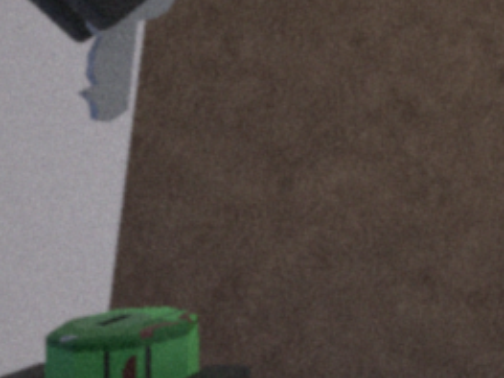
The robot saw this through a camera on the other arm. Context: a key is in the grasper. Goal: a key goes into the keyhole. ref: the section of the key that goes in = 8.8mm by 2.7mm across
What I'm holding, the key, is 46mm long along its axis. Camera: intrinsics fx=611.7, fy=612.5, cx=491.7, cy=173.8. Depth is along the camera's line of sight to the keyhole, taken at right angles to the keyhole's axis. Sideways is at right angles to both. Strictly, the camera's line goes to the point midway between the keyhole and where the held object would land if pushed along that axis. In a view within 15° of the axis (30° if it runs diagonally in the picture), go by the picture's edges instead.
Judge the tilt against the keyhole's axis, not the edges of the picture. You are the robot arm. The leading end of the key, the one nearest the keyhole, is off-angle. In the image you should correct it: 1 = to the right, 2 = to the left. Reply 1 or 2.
1
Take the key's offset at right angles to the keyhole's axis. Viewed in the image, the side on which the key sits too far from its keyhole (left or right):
Left
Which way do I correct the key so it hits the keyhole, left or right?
right
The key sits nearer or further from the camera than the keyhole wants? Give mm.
Nearer, 10.0 mm.
